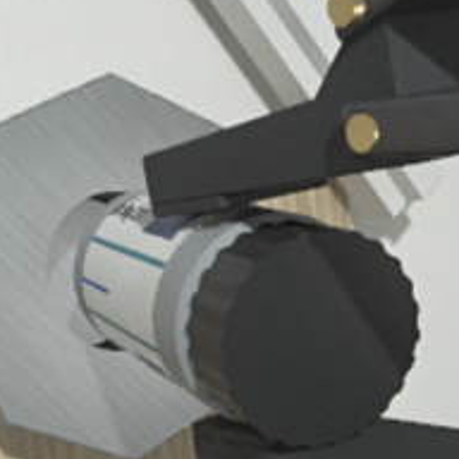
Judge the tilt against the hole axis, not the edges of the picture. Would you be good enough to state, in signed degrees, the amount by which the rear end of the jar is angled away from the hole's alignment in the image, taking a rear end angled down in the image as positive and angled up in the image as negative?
+10°
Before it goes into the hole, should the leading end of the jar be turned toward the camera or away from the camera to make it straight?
toward
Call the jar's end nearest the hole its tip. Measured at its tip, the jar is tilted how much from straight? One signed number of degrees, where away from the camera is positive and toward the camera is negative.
+9°
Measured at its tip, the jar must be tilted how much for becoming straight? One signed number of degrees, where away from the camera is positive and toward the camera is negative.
-9°
